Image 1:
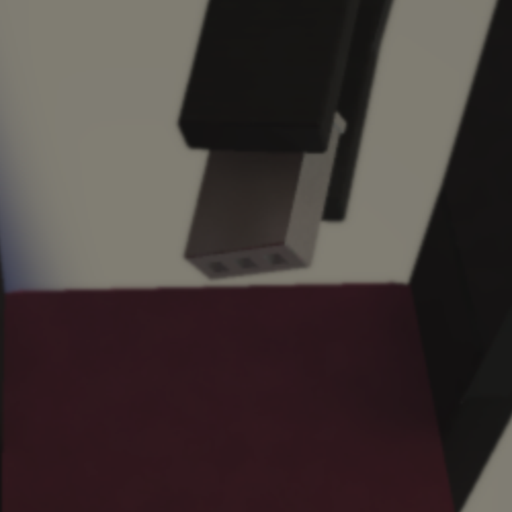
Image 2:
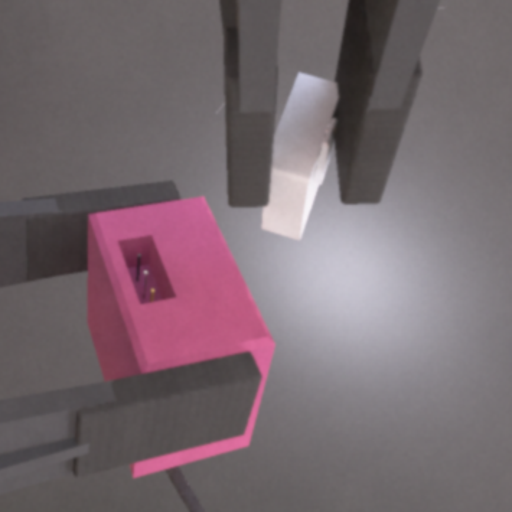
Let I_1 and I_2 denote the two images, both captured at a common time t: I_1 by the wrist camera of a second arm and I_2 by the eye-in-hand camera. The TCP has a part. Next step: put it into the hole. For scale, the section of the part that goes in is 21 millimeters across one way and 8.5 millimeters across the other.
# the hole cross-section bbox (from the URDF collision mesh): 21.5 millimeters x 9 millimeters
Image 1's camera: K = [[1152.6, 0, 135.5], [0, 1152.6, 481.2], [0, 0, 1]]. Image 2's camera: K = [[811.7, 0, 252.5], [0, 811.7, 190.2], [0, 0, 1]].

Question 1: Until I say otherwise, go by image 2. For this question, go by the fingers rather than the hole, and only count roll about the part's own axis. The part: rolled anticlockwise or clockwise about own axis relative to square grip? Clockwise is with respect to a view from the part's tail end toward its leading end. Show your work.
Across its leading end, its midline runs from (276, 189) to (313, 200)
Square in the fingers, that would run from (275, 195) to (314, 193)
So it's rolled about 21° clockwise
Answer: clockwise

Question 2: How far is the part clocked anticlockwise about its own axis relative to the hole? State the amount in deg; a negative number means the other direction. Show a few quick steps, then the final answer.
Across its leading end, its midline runs from (276, 189) to (313, 200)
Matched to the hole, that would run from (277, 200) to (312, 188)
So it's rolled about 38° clockwise
Answer: -38

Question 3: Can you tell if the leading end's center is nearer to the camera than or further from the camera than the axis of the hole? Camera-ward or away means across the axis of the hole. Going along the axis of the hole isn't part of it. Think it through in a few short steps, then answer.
Image 2: leading end at (295, 194), hole at (146, 268)
Image 1: leading end at (245, 263), hole at (181, 320)
Let g be the gap along the axis, d the offset away from image 2's camera, and s the offset to the right in image 2
s ≈ 31.4 mm
In image 2 it looks 18.4 mm out along the axis: 0.67 g + 0.74 d - 0.09 s = 18.4
In image 1 it looks 8.8 mm out along the axis: 0.81 g - 0.21 d - 0.55 s = 8.8
Solving: g = 32.1 mm, d = -0.4 mm
Answer: nearer

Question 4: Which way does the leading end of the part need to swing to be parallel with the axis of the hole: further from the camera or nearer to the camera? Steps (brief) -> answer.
If it were straight, the part would be seen about 49° from end-on
It's seen about 29° from end-on
Its tail end leans 49 - 29 = 20° nearer to the camera, so its leading end points further from the camera
Answer: nearer

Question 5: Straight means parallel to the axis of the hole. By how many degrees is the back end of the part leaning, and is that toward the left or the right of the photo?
5°, toward the left.
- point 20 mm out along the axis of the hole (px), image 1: (173, 207)
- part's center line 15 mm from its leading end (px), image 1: (263, 186)
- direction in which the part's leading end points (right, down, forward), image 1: [-0.23, 0.94, -0.25]
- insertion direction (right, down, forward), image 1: [0.04, 0.88, -0.48]
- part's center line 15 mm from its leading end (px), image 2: (299, 159)
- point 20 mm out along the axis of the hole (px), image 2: (151, 209)
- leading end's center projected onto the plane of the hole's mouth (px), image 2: (271, 290)
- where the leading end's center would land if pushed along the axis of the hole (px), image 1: (263, 424)
